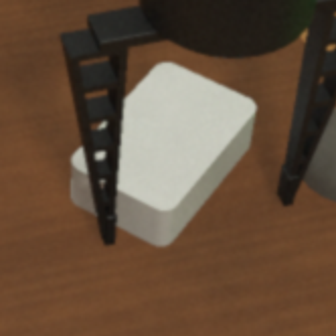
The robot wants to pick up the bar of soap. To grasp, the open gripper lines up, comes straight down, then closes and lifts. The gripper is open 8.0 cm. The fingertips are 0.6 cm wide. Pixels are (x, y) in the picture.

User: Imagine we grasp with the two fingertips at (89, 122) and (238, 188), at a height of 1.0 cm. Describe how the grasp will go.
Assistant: It's held firmly, and lifts cleanly.
